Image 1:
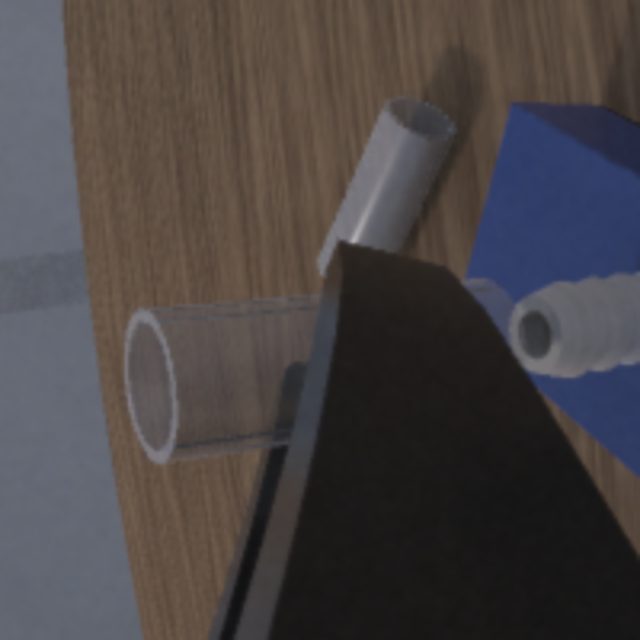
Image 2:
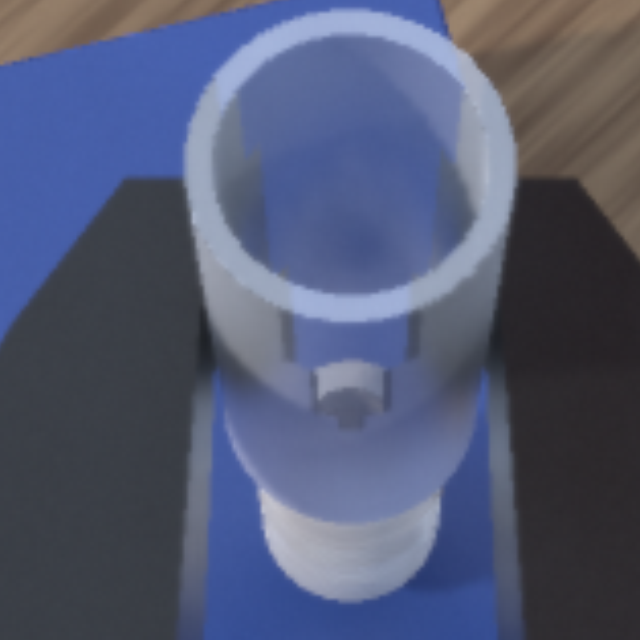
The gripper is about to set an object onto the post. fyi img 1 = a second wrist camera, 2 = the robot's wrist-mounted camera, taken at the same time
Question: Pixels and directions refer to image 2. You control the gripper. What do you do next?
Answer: It's lined up and straight, so slide it straight on.
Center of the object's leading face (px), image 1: (485, 341)
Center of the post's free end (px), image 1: (534, 334)
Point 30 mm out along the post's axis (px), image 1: (348, 363)
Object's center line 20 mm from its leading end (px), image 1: (357, 360)
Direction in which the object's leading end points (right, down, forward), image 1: [0.85, -0.01, 0.53]
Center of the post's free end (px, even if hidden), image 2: (350, 435)
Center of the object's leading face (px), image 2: (350, 400)
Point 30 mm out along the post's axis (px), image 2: (350, 309)
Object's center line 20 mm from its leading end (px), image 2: (350, 313)
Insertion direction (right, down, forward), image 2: [0.00, 0.35, 0.94]
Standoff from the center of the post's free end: 8.7 mm
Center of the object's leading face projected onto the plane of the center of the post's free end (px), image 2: (350, 432)
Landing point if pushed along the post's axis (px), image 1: (534, 333)
